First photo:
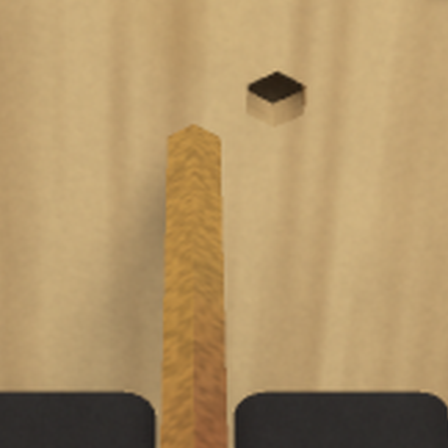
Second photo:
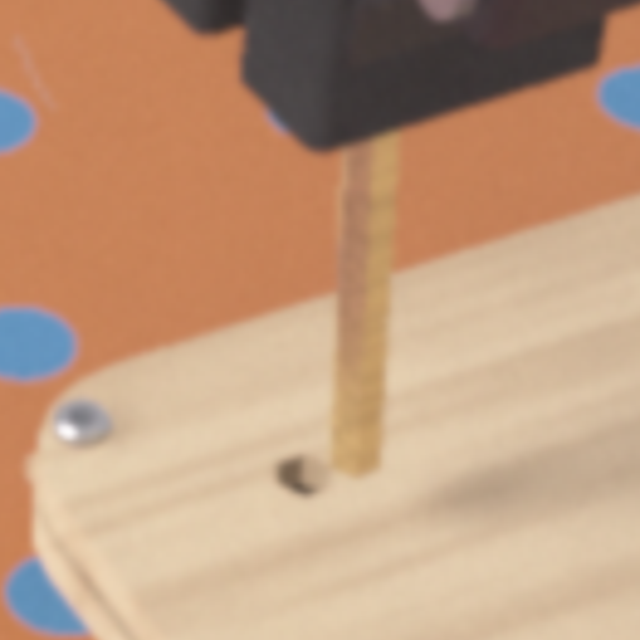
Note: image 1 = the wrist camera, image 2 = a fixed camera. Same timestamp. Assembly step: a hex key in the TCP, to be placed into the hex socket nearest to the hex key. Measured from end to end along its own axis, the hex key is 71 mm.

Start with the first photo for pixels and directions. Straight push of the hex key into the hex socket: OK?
Not yet. Tilt the hex key's back end 4° further from the camera, pivoting on its tip. Move the hex key 6.0 mm to the right. Then guide it straight in.
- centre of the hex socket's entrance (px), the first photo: (275, 99)
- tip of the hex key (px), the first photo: (193, 148)
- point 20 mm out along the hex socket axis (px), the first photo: (286, 269)
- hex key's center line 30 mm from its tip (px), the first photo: (194, 414)
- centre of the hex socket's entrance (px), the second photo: (305, 475)
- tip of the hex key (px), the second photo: (354, 461)
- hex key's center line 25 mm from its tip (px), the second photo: (367, 209)
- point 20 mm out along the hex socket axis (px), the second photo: (329, 275)
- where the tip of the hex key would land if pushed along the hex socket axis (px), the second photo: (346, 524)
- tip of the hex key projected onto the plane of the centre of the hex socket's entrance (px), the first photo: (193, 97)
